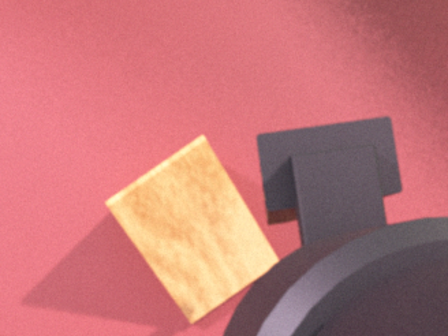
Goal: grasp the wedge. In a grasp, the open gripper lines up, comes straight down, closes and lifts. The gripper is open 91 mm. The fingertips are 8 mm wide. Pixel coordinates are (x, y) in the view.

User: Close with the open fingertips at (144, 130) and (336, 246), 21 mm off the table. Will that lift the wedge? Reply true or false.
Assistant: false
